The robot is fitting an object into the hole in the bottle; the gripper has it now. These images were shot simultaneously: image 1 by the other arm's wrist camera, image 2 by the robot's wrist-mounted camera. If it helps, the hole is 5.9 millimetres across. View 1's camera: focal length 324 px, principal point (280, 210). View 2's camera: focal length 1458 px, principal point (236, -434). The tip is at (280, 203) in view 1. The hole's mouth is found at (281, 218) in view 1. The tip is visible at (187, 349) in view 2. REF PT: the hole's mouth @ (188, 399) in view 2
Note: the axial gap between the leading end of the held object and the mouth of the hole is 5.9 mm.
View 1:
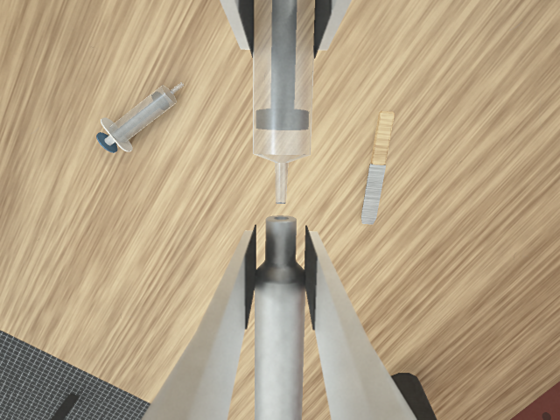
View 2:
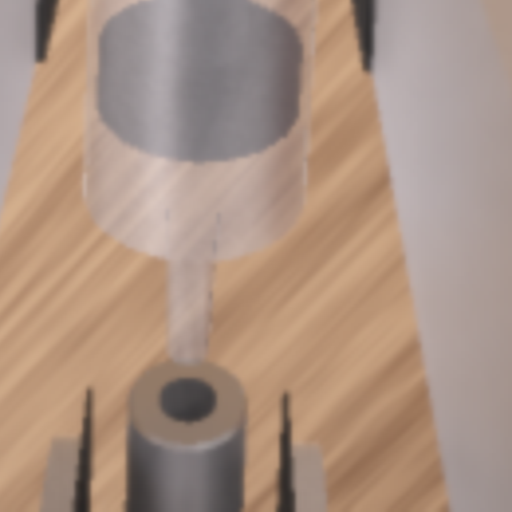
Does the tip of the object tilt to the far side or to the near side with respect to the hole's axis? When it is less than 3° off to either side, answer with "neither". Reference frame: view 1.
neither
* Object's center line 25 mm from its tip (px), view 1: (282, 136)
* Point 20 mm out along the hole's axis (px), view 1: (281, 166)
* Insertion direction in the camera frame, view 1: [-0.01, 0.98, 0.18]
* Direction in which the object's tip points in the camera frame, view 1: [-0.02, 0.98, 0.18]
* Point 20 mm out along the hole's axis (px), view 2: (194, 224)
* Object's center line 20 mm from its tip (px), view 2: (195, 171)
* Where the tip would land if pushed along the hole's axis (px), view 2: (185, 401)
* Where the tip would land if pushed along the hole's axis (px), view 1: (280, 218)

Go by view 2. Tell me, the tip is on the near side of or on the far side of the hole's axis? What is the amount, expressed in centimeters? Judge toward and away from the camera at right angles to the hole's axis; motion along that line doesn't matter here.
Near side, 0.02 cm

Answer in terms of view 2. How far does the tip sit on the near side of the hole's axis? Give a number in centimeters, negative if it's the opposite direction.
0.02
